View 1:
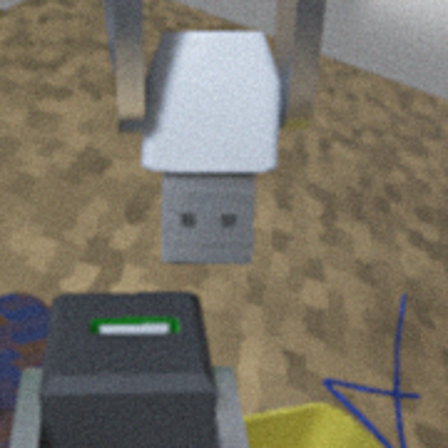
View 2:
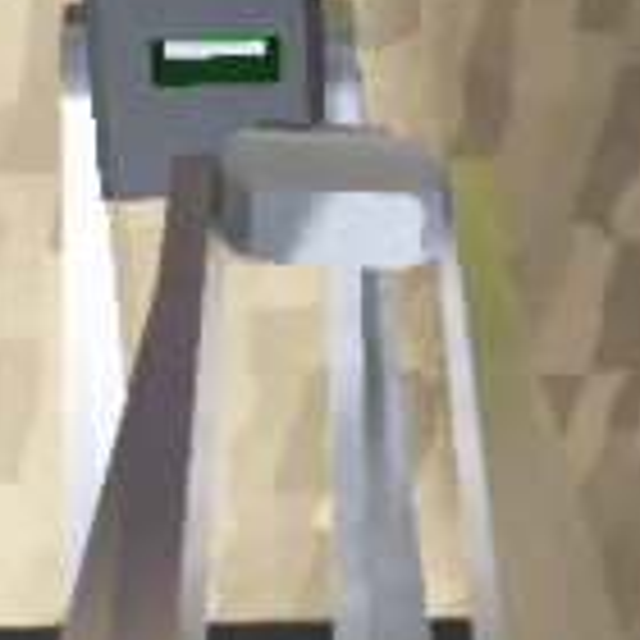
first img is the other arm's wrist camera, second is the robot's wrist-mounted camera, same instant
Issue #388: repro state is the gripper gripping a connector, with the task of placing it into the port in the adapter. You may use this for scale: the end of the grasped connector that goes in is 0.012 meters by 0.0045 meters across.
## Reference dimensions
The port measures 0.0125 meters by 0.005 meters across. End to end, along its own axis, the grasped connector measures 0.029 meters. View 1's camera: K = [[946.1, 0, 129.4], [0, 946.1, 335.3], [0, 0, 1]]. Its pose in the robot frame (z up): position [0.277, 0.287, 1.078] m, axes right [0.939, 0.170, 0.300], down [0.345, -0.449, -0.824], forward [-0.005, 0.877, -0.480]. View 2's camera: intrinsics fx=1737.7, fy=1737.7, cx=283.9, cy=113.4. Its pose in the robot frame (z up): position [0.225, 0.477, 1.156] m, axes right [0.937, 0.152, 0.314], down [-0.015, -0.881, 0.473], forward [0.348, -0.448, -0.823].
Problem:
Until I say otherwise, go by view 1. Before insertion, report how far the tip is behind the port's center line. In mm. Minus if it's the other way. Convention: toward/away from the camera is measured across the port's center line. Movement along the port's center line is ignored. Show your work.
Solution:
View 1: tip at [206, 262], port at [134, 325]
View 2: tip at [320, 147], port at [215, 61]
Let g be the gap along the axis, d the offset away from view 1's camera, and s the offset to the right in view 1
s ≈ 9.9 mm
In view 1 it looks 8.3 mm out along the axis: 0.9 g + 0.44 d - 0.02 s = 8.3
In view 2 it looks 6.9 mm out along the axis: 0.43 g - 0.9 d - 0.07 s = 6.9
Solving: g = 11.0 mm, d = -3.2 mm
Final answer: -3.2

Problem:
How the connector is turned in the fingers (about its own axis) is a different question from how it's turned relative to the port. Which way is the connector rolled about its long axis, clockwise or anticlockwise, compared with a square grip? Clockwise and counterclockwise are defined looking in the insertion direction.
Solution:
clockwise

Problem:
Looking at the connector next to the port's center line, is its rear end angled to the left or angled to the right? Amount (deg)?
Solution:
right, 1 degree

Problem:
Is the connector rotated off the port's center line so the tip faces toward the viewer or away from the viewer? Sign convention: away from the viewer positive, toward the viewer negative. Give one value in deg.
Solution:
-16
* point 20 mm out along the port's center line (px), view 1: [132, 190]
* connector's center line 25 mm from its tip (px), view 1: [211, 68]
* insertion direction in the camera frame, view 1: [0.01, 0.89, 0.45]
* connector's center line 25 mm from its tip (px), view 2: [333, 215]
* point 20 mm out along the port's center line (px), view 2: [207, 161]
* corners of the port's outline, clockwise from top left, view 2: [148, 39], [280, 35], [281, 83], [151, 86]
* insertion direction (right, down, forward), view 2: [0.00, -0.45, 0.89]
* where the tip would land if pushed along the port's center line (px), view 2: [318, 93]
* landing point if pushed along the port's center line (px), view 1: [204, 335]
